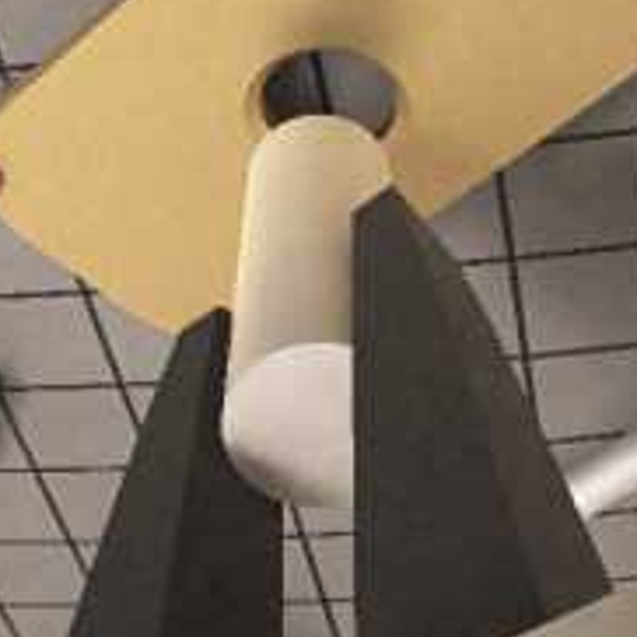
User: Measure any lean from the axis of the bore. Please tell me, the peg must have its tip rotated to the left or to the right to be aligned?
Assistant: To the right.

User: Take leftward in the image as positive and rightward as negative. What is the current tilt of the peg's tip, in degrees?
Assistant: 2°

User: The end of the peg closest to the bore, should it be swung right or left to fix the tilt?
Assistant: It should be swung right.

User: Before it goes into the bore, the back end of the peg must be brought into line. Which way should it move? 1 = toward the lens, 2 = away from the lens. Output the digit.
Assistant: 2

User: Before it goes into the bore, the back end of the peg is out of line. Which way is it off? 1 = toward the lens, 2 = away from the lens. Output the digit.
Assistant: 1
